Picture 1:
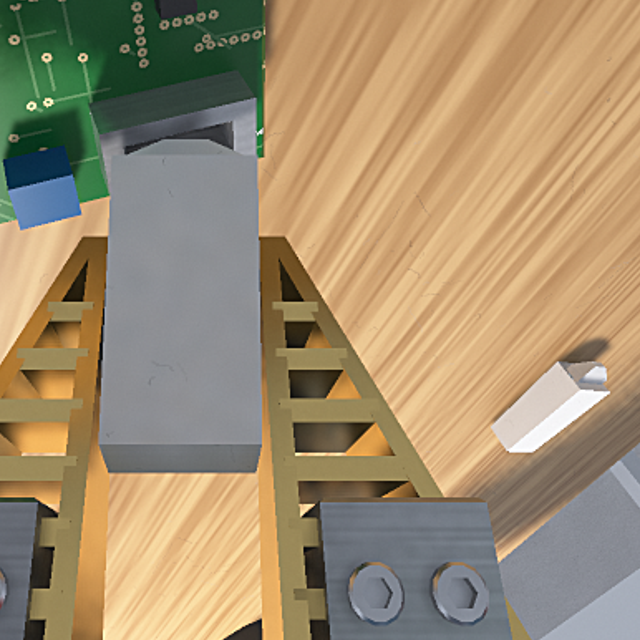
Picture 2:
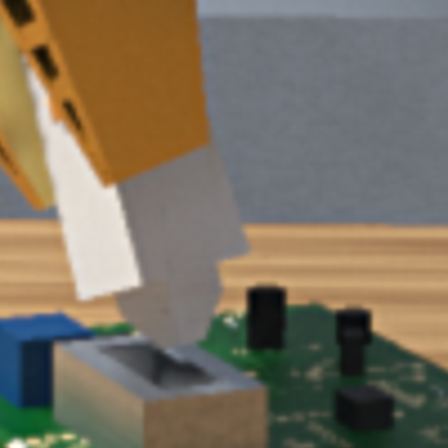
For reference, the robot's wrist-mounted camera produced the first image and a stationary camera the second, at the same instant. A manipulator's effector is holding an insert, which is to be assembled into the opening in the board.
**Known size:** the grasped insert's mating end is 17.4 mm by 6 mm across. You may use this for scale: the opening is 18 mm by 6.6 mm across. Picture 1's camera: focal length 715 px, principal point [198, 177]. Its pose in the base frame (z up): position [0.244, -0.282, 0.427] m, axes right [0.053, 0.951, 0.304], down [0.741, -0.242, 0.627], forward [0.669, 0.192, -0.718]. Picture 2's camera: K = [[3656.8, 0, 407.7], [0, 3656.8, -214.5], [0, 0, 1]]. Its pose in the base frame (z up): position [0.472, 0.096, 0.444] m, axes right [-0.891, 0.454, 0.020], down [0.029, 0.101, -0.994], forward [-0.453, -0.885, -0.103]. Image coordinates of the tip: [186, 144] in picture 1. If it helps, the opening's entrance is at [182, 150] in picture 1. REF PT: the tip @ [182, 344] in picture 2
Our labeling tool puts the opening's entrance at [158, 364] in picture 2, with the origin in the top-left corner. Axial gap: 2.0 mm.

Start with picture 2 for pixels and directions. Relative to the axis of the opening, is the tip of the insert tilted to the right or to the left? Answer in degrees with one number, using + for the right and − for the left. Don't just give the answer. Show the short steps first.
Tip at [182, 344]
10 mm back along its center line: [158, 255]
If it were straight, that would be at [183, 254]
The difference has a component of 25.7 px to the left
At about 9.23 px/mm, that's 25.7 / 9.23 = 2.8 mm
Its rear end leans asin(2.8 / 10) = 16° that way, so its tip points to the right
So: 16
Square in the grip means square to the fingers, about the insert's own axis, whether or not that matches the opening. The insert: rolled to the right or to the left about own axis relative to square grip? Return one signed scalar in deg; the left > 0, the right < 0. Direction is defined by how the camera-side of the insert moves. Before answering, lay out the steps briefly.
Across its tip, its midline runs from [172, 347] to [192, 341]
Square in the fingers, that would run from [172, 347] to [192, 341]
So it's rolled about 0°
So: 0
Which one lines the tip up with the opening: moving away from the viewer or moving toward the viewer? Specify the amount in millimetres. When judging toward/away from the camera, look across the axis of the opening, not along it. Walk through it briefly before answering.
Picture 2: tip at [182, 344], opening at [158, 364]
Picture 1: tip at [186, 144], opening at [182, 150]
Let g be the gap along the axis, d the offset away from picture 2's camera, and s the offset to the right in picture 2
s ≈ 2.6 mm
In picture 2 it looks 2.1 mm out along the axis: 0.97 g + 0.26 d = 2.1
In picture 1 it looks 1.0 mm across the axis (right is positive): -0.78 d + 0.63 s = 1.0
Solving: g = 1.9 mm, d = 0.8 mm
So: 0.8 mm toward
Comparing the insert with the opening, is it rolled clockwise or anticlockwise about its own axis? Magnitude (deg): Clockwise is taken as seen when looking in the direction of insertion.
2° clockwise
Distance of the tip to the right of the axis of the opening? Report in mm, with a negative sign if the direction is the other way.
2.6
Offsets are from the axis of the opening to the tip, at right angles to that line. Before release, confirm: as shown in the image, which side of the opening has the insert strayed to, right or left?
Right
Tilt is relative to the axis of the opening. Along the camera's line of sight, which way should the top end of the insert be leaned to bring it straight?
Toward the camera
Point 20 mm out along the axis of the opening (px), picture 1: [222, 234]
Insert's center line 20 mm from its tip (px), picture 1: [184, 252]
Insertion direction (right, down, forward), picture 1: [-0.30, -0.63, 0.72]
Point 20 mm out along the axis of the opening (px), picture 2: [161, 183]
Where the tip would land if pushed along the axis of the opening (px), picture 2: [182, 362]
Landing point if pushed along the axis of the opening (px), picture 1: [182, 137]
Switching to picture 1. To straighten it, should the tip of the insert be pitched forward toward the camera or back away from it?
The tip should be pitched back away from the camera.
